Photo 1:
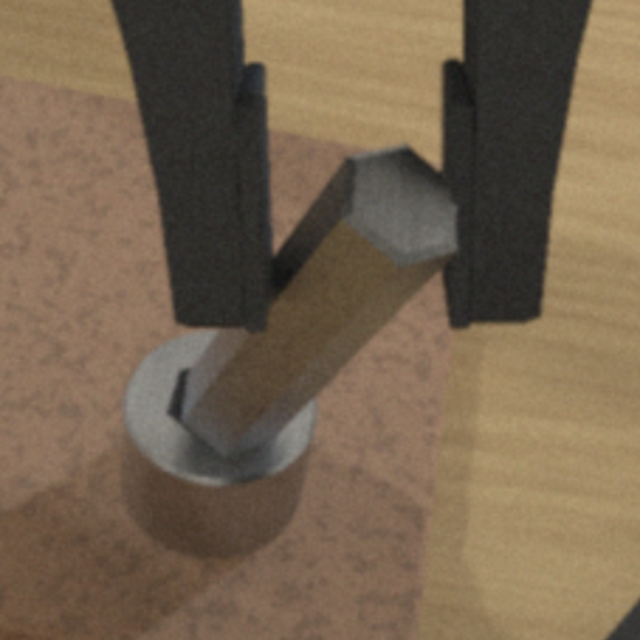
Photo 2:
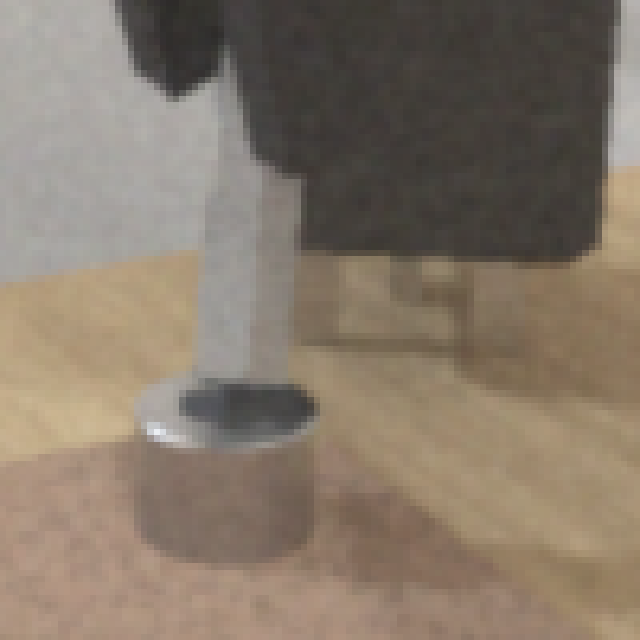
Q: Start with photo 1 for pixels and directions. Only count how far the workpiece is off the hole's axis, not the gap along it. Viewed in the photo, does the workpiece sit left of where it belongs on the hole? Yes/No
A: No
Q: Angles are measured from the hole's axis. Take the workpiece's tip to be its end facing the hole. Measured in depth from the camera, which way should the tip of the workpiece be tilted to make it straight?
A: Toward the camera
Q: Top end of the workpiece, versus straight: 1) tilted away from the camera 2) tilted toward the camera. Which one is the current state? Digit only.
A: 2
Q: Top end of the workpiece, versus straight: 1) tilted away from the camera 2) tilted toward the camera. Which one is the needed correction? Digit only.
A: 1
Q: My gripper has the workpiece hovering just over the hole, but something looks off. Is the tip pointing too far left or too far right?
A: Too far left.
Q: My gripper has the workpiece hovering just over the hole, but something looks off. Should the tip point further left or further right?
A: Further right.
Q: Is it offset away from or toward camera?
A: Toward
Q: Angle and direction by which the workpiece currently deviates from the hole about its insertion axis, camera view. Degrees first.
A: 8° counterclockwise
